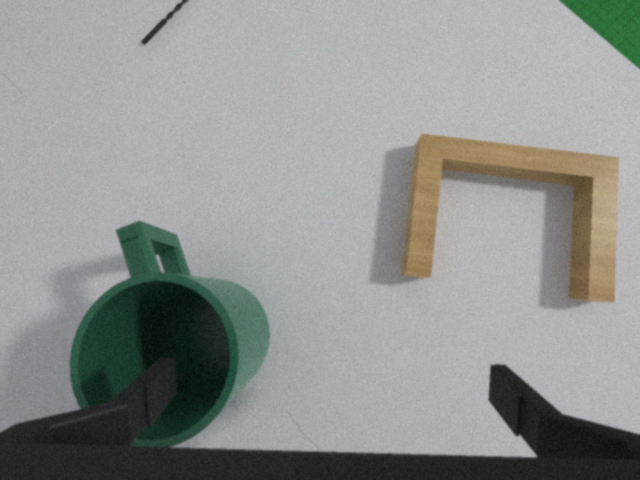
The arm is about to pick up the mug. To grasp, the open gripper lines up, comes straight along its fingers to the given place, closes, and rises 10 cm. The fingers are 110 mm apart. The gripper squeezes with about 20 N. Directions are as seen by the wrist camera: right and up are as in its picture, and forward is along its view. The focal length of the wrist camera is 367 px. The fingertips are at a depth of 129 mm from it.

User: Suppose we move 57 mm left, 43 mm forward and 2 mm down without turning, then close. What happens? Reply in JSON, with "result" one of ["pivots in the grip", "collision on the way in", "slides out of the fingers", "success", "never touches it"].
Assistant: {"result": "success"}

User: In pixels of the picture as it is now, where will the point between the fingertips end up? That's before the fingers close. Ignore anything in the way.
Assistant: [206, 349]

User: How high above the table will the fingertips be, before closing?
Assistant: 55 mm
